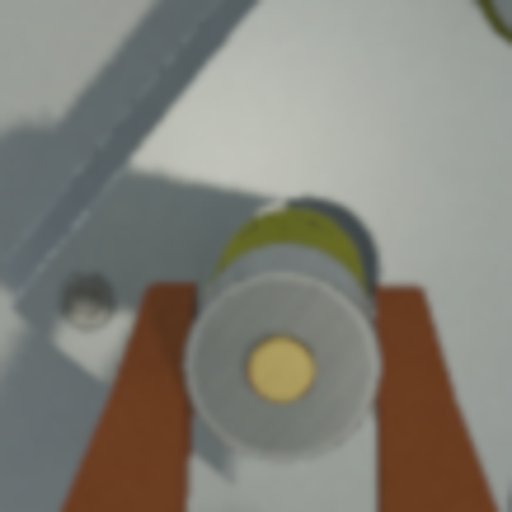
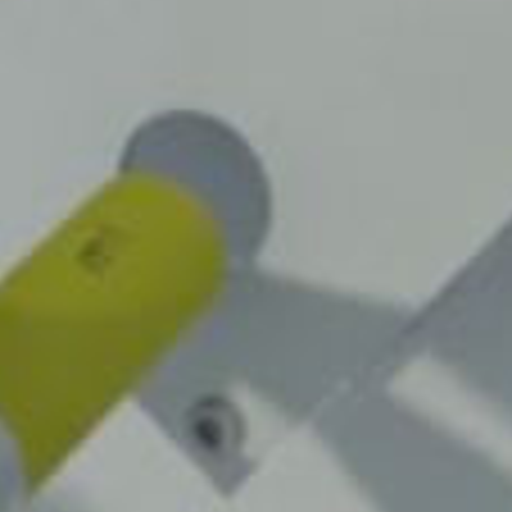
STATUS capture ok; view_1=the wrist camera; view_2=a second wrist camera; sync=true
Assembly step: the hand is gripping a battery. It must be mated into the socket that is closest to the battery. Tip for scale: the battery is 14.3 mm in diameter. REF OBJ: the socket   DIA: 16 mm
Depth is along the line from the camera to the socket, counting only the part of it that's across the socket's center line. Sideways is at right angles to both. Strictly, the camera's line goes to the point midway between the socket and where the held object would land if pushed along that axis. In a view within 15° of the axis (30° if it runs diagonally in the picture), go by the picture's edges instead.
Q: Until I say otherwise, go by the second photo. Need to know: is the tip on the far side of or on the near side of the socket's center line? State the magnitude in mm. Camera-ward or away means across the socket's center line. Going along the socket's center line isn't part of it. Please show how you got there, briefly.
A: The second photo: tip at (157, 243), socket at (192, 195)
The first photo: tip at (290, 279), socket at (305, 273)
Let g be the gap along the axis, d the offset away from the second photo's camera, and s the offset downward in the second photo
s ≈ 2.1 mm
In the second photo it looks 4.7 mm out along the axis: 0.56 g + 0.83 d - 0.01 s = 4.7
In the first photo it looks -0.9 mm out along the axis: 0.23 g - 0.9 d - 0.38 s = -0.9
Solving: g = 6.0 mm, d = 1.6 mm
Answer: Far side, 1.6 mm
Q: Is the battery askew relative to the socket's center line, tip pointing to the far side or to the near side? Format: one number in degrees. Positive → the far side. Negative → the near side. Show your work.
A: If it were straight, the battery would be seen about 36° from end-on
It's seen about 43° from end-on
Its tail end leans 43 - 36 = 7° to the far side, so its tip points to the near side
Answer: -7
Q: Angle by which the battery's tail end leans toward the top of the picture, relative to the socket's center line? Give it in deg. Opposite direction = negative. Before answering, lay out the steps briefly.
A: Tip at (157, 243)
20 mm back along its center line: (39, 361)
If it were straight, that would be at (34, 318)
The difference has a component of 39.9 px toward the bottom of the picture
At about 12.27 px/mm, that's 39.9 / 12.27 = 3.3 mm
Its tail end leans asin(3.3 / 20) = 9° that way, so its tip points toward the top of the picture
Answer: -9
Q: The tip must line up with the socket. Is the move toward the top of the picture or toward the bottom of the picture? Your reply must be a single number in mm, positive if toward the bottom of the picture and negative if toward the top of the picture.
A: -2.1
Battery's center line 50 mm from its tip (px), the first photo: (281, 367)
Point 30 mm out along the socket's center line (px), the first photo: (371, 317)
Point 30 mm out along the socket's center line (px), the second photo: (7, 304)
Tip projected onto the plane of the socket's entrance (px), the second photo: (190, 223)
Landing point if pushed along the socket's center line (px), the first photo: (279, 271)
